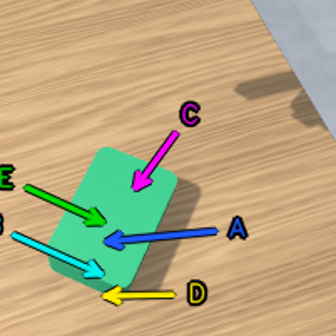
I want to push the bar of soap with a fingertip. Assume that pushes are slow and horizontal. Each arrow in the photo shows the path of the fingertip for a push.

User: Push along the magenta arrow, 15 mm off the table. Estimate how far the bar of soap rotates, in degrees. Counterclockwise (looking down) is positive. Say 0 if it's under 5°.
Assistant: 0
